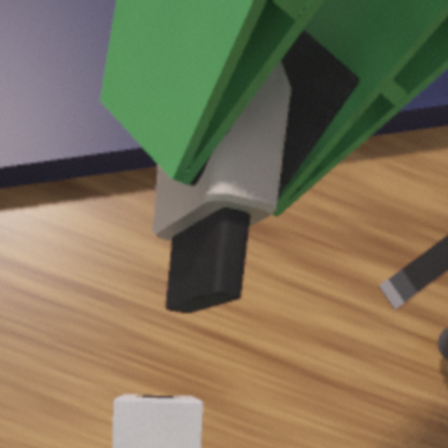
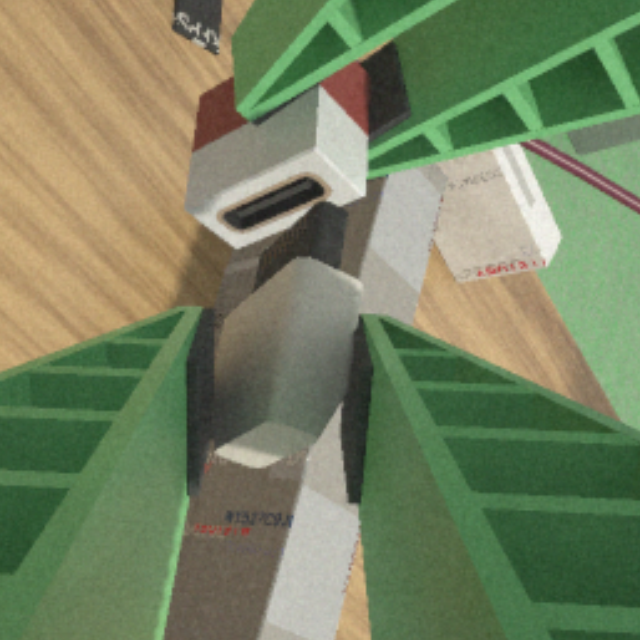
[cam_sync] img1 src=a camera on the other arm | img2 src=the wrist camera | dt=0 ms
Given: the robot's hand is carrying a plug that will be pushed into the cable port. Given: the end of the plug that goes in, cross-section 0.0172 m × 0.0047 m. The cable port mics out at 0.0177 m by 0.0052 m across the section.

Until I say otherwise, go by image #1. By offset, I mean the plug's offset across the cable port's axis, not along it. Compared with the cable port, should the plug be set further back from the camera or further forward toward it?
Further back

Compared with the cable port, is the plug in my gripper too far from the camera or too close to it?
It's too close to the camera.

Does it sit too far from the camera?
No.

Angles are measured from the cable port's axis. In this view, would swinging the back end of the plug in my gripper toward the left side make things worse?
No

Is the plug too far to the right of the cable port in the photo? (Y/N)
Y

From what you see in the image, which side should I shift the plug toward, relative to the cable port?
The left

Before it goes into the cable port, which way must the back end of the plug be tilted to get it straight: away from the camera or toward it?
The back end must be tilted 4° toward the camera.

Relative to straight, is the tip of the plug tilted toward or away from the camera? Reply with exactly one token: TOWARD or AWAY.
TOWARD

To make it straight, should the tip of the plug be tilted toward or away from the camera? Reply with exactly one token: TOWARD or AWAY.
AWAY
